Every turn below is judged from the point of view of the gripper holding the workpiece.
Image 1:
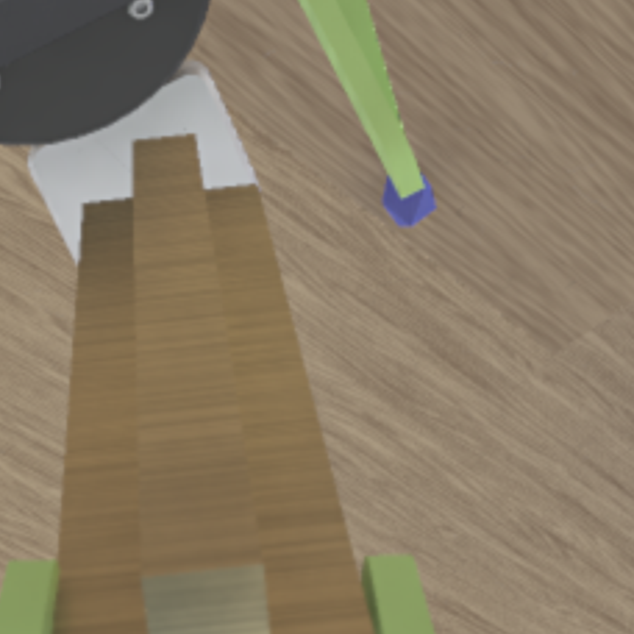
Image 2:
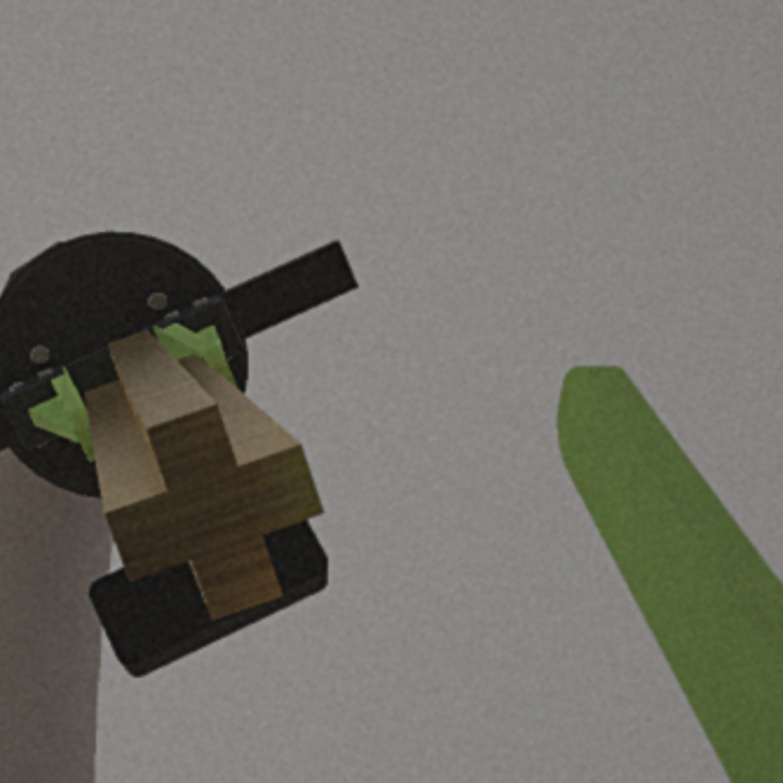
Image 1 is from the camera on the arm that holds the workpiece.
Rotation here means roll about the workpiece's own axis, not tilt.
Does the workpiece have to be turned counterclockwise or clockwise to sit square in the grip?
Clockwise
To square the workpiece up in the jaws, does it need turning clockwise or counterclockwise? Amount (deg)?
Clockwise, 5°
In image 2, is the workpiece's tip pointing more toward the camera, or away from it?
Toward
